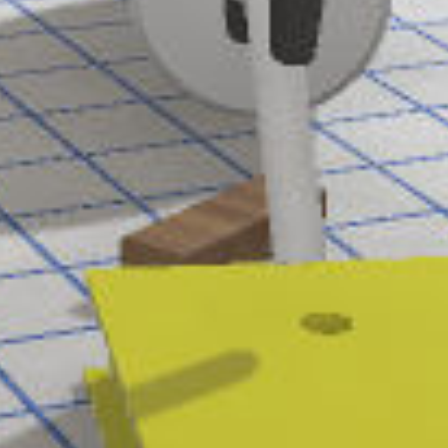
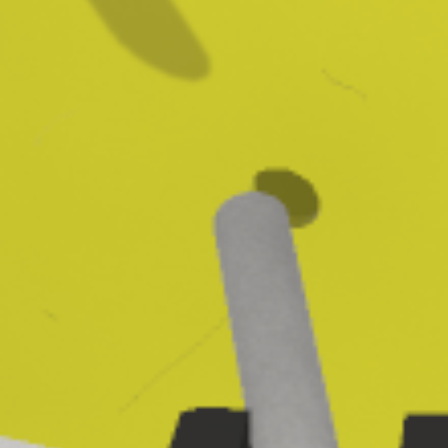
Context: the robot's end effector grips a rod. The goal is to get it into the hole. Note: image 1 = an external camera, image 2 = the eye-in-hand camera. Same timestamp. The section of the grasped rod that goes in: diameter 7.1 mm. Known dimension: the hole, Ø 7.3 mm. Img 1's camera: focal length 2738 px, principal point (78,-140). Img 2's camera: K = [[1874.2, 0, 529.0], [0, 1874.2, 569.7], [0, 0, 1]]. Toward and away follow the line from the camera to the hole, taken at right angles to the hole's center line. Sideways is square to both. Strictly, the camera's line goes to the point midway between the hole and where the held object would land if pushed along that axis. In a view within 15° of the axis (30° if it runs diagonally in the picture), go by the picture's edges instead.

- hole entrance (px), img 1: (326,323)
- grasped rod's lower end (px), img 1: (300,262)
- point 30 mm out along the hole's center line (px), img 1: (334,113)
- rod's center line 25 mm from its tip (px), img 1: (279,77)
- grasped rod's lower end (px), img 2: (251,223)
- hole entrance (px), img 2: (284,198)
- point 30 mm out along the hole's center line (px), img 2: (186,403)
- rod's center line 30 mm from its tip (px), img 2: (293,439)
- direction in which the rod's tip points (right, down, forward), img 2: [-0.22, -0.73, 0.65]
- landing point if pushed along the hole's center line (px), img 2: (279,165)
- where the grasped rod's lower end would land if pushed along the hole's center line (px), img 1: (298,326)
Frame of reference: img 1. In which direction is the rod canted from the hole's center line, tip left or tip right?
right
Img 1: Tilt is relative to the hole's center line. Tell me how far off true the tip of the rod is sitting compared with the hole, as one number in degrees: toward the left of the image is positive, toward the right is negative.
-9°
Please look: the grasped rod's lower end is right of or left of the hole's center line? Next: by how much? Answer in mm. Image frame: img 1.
left, 3.7 mm
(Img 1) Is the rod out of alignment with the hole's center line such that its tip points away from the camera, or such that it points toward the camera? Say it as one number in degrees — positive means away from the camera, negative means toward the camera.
-23
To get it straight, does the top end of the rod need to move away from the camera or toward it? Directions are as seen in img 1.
Toward
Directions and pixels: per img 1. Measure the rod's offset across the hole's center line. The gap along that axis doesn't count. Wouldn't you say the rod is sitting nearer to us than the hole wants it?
Yes
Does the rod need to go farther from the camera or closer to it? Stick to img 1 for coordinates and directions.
Farther from the camera, by 1.5 mm.
